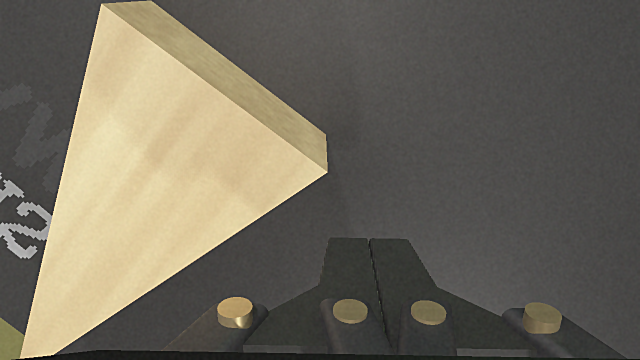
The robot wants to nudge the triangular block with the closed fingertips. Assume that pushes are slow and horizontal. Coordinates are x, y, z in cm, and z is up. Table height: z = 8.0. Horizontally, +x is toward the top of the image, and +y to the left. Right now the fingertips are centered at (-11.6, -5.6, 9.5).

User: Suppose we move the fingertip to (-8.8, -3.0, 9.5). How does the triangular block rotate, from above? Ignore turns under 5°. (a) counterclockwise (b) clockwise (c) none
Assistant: a
